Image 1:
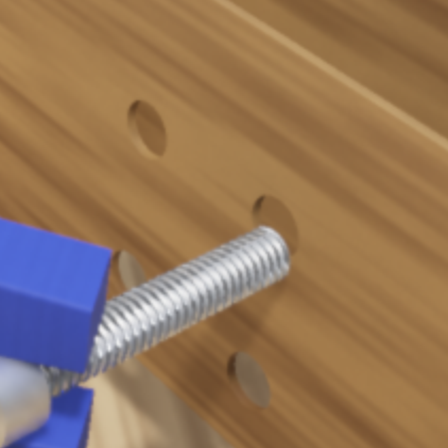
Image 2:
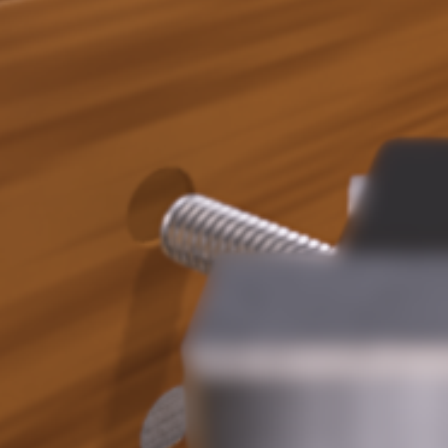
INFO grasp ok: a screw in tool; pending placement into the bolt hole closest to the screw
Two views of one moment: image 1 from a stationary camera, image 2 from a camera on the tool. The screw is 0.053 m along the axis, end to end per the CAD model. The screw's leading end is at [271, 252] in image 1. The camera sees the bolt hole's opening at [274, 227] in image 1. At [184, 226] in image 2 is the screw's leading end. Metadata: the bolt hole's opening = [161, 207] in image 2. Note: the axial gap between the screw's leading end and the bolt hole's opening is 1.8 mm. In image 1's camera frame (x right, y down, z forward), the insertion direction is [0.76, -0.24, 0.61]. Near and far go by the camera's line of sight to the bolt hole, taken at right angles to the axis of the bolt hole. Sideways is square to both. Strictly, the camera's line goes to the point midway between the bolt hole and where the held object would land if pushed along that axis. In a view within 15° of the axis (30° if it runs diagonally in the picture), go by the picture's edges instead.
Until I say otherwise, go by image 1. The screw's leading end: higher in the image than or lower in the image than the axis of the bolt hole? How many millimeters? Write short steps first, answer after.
Leading end at [271, 252], bolt hole at [274, 227]
Gap along the axis ≈ 1.8 mm
Pushed straight in, it lands at [280, 248]
Its miss has a component of 21.2 px toward the bottom of the picture
Scale that way ≈ 7.19 px/mm
Offset = 21.2 / 7.19 = 2.9 mm
Answer: Lower, 2.9 mm

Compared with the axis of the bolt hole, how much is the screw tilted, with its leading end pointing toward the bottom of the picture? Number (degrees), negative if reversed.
-1

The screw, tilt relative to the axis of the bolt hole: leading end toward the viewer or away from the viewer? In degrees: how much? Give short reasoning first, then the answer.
If it were straight, the screw would be seen about 52° from end-on
It's seen about 50° from end-on
Its back end leans 52 - 50 = 2° toward the viewer, so its leading end points away from the viewer
Answer: Away, 2°
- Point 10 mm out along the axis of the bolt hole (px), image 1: [222, 251]
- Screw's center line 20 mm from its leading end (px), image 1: [168, 304]
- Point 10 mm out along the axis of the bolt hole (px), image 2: [217, 234]
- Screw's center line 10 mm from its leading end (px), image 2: [244, 251]
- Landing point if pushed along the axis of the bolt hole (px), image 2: [175, 221]
